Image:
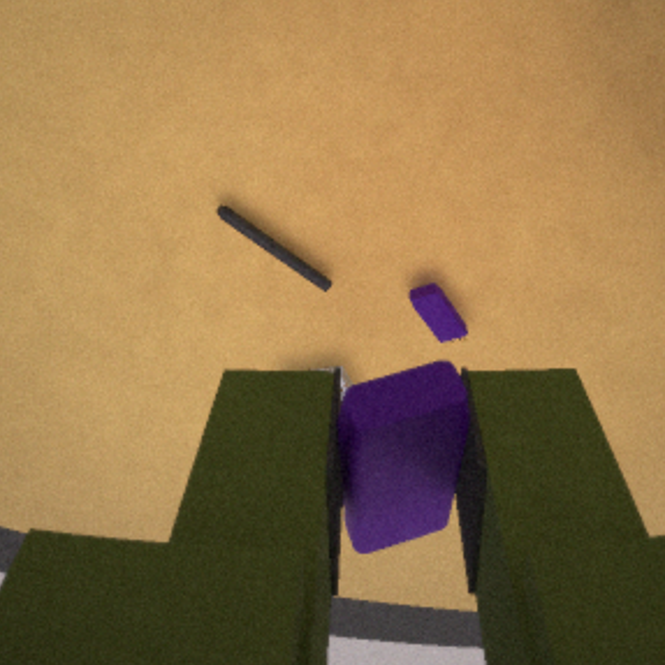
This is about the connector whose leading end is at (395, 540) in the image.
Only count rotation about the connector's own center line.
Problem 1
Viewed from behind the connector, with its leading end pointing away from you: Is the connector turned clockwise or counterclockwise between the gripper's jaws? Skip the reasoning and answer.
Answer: Counterclockwise

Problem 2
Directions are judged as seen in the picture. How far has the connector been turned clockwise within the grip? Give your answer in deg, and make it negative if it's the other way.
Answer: -18.8

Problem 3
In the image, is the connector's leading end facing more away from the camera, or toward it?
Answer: Away
